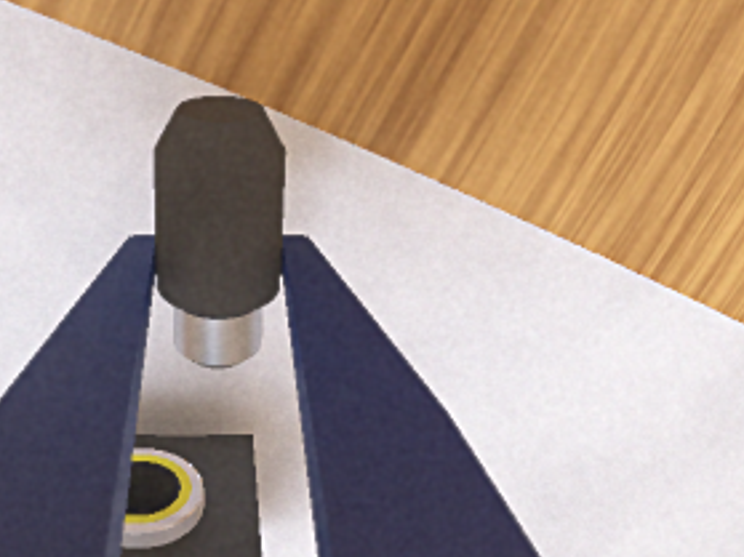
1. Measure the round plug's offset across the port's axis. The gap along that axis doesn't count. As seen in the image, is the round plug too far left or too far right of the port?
Too far right
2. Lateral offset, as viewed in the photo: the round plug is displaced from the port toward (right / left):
Right
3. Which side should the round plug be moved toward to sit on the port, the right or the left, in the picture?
left
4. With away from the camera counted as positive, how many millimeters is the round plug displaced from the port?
3.1 mm
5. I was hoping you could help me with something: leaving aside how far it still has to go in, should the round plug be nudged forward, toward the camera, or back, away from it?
forward
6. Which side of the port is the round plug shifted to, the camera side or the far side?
The far side, 3.1 mm.
